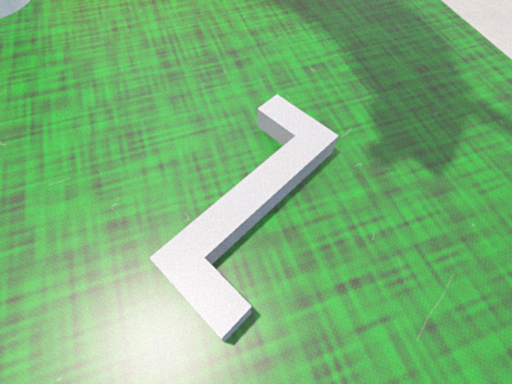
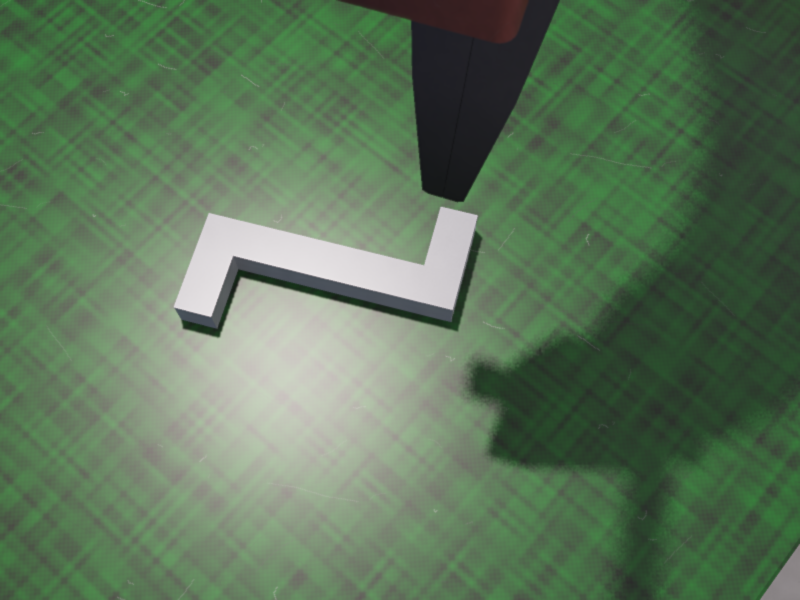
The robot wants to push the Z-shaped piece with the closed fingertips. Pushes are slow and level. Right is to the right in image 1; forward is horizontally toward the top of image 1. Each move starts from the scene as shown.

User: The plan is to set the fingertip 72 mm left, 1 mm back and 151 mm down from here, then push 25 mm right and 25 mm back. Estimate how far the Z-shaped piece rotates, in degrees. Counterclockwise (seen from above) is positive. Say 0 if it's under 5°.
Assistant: -8

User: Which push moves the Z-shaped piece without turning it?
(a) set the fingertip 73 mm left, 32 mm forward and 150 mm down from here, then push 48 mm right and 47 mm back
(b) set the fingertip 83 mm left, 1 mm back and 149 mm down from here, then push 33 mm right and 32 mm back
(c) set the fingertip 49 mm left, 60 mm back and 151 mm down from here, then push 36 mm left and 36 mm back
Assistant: (b)

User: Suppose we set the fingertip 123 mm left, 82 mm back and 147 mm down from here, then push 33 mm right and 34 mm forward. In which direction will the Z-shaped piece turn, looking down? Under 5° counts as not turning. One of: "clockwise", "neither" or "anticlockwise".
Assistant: neither

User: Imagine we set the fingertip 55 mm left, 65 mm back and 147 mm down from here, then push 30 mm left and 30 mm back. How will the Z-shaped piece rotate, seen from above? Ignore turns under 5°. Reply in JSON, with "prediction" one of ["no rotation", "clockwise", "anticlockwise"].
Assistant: {"prediction": "clockwise"}

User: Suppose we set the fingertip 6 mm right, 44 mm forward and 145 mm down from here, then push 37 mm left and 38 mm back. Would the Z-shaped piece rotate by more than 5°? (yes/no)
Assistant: no

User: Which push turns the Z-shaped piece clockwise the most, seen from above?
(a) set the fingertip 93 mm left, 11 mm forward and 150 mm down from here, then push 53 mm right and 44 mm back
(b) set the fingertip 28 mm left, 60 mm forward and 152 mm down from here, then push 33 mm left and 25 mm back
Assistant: (a)
